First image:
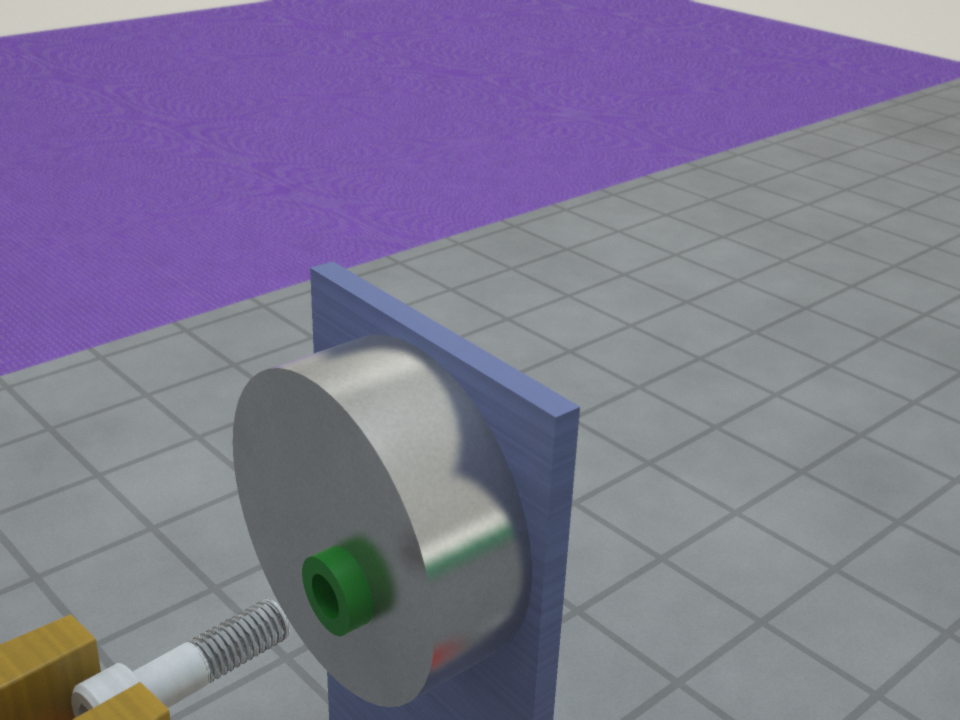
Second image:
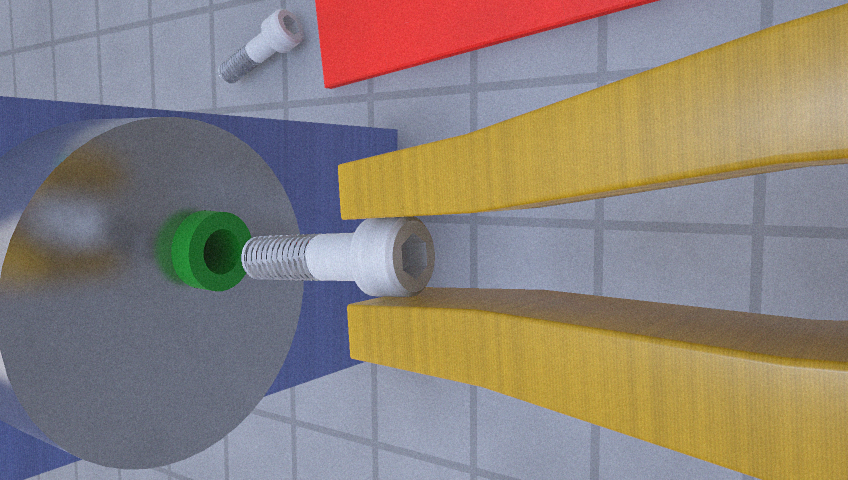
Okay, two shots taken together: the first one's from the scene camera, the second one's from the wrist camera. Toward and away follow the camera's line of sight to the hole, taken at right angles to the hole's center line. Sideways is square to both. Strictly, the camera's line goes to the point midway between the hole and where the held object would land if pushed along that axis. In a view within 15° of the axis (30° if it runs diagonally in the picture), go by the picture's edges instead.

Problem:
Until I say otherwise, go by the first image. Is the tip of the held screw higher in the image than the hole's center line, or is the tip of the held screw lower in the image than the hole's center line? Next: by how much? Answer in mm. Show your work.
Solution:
Tip at (276, 618), hole at (325, 596)
Gap along the axis ≈ 9.8 mm
Pushed straight in, it lands at (324, 595)
Its miss has a component of 1.6 px up in the image
Scale that way ≈ 5.72 px/mm
Offset = 1.6 / 5.72 = 0.3 mm
So: 0.3 mm higher
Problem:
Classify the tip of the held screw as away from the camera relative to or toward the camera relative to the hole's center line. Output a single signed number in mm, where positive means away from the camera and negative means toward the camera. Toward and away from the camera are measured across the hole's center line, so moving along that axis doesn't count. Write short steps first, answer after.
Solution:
The first image: tip at (276, 618), hole at (325, 596)
The second image: tip at (257, 257), hole at (222, 251)
Let g be the gap along the axis, d the offset away from the first image's camera, and s the offset downward in the first image
s ≈ -0.3 mm
In the first image it looks 9.0 mm out along the axis: 0.91 g + 0.4 d = 9.0
In the second image it looks 0.3 mm across the axis (down is positive): 0.56 d - 0.83 s = 0.3
Solving: g = 9.9 mm, d = 0.1 mm
So: 0.1
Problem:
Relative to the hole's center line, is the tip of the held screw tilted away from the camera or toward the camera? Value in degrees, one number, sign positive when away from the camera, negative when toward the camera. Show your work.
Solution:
Tip at (276, 618)
20 mm back along its center line: (175, 675)
If it were straight, that would be at (169, 669)
The difference has a component of 2.9 px toward the camera
At about 1.82 px/mm, that's 2.9 / 1.82 = 1.6 mm
Its back end leans asin(1.6 / 20) = 5° that way, so its tip points away from the camera
So: 5
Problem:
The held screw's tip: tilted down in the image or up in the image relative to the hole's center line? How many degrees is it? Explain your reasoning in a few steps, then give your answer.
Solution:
Tip at (276, 618)
20 mm back along its center line: (175, 675)
If it were straight, that would be at (169, 669)
The difference has a component of 7.9 px down in the image
At about 6.27 px/mm, that's 7.9 / 6.27 = 1.3 mm
Its back end leans asin(1.3 / 20) = 4° that way, so its tip points up in the image
So: 4° up
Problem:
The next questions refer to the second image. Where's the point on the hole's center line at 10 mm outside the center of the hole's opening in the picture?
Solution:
(258, 256)
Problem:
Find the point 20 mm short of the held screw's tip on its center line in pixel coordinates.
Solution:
(340, 256)
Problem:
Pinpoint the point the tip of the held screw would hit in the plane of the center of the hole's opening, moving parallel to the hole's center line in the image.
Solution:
(221, 253)
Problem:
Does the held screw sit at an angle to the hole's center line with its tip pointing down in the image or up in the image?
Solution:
Down
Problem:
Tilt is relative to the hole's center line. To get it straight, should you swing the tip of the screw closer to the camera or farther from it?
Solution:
closer
